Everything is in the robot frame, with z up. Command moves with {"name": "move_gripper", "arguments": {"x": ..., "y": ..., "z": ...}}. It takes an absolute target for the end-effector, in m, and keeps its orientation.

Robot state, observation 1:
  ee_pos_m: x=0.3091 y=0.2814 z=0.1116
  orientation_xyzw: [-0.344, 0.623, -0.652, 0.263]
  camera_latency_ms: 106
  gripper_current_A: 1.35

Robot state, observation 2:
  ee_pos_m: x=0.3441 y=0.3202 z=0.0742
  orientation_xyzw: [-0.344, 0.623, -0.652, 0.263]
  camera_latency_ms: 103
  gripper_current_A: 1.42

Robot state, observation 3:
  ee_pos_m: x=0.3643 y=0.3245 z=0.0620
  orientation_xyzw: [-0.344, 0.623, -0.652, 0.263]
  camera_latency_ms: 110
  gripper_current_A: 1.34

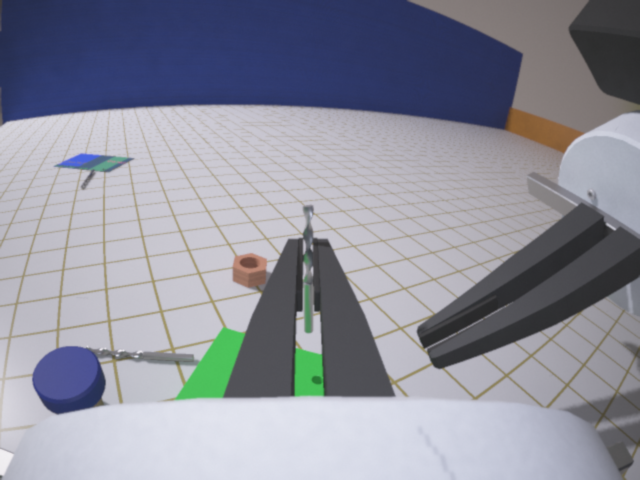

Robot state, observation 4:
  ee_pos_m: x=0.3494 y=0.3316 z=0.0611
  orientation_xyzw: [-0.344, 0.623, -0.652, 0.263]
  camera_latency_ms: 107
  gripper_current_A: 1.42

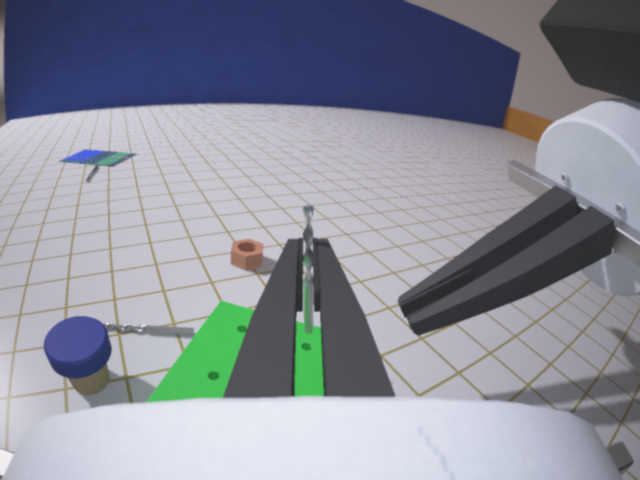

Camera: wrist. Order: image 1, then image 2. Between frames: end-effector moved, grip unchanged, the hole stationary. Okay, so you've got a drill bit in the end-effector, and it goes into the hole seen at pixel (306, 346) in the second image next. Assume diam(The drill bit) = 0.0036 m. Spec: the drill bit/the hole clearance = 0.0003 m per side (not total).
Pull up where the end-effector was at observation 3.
x=0.3643 y=0.3245 z=0.0620
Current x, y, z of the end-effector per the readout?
x=0.3494 y=0.3316 z=0.0611
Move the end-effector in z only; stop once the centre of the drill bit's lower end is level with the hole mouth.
{"name": "move_gripper", "arguments": {"x": 0.3494, "y": 0.3316, "z": 0.0553}}
